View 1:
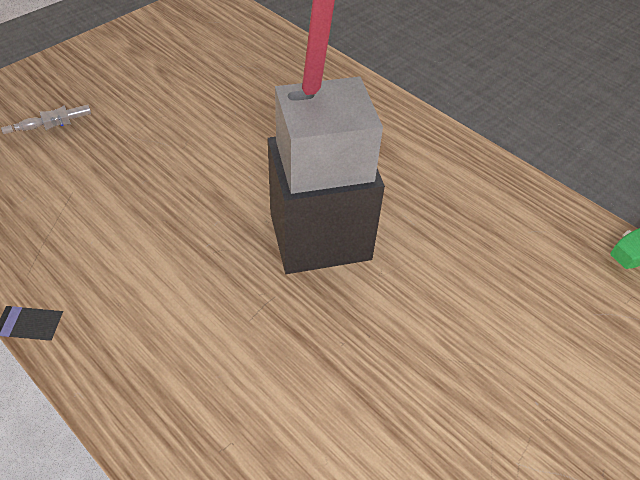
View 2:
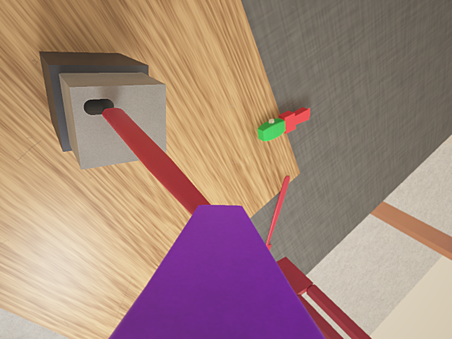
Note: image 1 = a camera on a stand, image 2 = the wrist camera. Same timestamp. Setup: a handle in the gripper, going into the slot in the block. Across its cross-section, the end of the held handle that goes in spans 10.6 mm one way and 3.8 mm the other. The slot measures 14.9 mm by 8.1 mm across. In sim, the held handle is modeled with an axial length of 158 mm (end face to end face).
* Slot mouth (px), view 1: [301, 95]
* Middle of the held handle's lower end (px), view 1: [310, 93]
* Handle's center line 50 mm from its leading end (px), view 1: [321, 13]
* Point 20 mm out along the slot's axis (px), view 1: [301, 63]
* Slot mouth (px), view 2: [99, 106]
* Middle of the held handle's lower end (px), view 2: [110, 110]
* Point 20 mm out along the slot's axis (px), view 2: [108, 117]
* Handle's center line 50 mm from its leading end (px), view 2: [149, 153]
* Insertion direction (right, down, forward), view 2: [-0.54, -0.40, 0.74]
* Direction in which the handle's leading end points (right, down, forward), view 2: [-0.58, -0.48, 0.66]
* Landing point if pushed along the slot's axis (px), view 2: [109, 109]
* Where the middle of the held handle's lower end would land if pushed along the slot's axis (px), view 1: [310, 96]

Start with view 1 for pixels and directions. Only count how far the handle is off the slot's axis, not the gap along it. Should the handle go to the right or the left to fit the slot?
It should go to the left.

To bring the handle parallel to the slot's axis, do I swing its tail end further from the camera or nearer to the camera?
Further

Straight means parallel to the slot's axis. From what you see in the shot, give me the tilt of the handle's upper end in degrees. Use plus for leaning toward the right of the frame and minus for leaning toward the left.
5°

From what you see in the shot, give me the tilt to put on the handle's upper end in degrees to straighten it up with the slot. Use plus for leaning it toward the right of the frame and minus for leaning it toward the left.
-5°

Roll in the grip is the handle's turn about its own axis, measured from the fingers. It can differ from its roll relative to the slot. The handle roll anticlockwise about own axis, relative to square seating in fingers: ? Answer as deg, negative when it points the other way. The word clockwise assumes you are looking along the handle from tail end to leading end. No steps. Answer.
0

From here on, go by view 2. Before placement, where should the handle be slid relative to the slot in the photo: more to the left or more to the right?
It should be slid more to the left.

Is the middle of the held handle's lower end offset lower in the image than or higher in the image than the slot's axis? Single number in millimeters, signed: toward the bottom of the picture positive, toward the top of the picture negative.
+2.0

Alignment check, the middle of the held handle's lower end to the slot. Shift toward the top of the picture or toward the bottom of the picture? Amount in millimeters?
Up, 2.0 mm
